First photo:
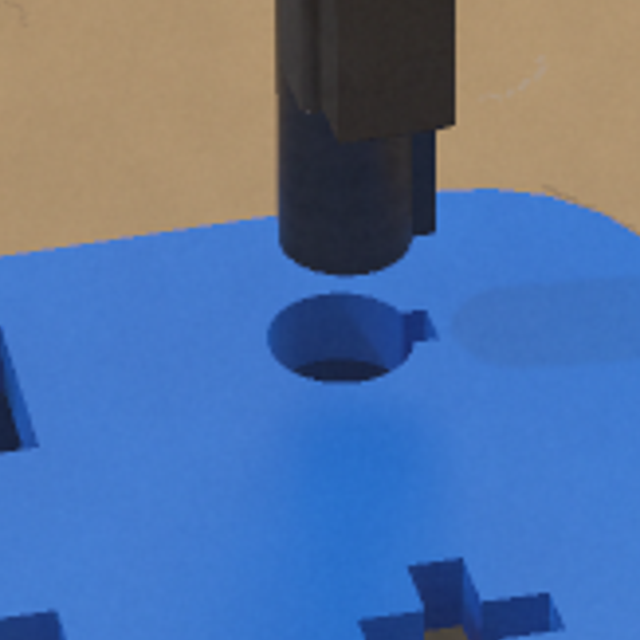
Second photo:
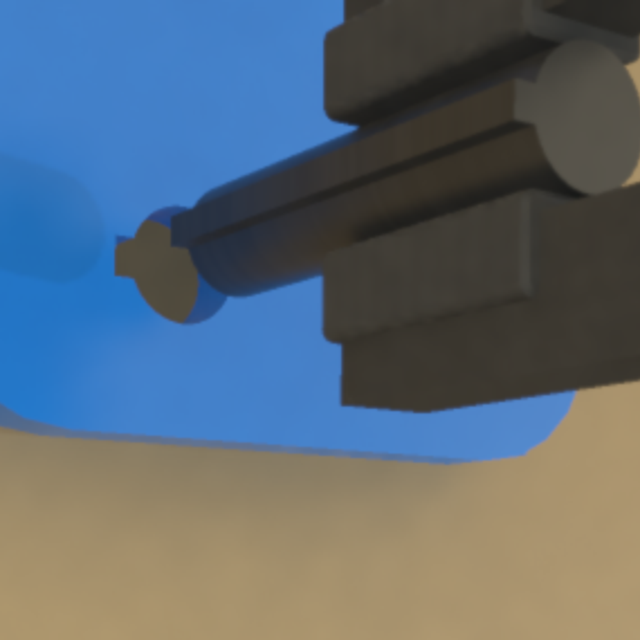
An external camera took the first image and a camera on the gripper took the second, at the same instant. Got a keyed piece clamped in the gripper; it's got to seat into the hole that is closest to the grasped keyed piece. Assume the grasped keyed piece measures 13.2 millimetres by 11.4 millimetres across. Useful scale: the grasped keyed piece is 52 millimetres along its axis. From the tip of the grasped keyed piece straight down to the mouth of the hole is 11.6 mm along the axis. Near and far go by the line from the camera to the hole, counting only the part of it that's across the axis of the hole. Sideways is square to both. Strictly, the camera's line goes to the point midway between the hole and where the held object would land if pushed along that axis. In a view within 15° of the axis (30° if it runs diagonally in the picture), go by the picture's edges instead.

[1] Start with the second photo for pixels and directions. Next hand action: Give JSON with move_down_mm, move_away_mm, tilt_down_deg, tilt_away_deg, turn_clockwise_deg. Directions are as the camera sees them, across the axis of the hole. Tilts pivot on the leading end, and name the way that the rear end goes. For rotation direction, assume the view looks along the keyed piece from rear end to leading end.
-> {"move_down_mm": 0.5, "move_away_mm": 0.2, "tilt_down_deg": 0, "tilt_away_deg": 0, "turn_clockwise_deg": 0}
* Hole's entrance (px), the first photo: (340, 337)
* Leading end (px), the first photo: (344, 236)
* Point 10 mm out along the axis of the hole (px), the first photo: (339, 248)
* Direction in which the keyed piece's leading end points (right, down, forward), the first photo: [0.15, 0.82, 0.56]
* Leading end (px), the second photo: (235, 241)
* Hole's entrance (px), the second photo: (182, 265)
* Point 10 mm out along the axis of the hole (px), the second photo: (230, 248)
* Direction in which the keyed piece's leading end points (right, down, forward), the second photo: [-0.56, -0.03, 0.83]
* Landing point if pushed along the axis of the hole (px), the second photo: (179, 261)
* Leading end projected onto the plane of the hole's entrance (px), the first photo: (346, 339)
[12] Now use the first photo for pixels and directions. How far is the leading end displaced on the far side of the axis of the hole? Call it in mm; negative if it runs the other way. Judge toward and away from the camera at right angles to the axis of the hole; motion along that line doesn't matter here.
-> -0.3
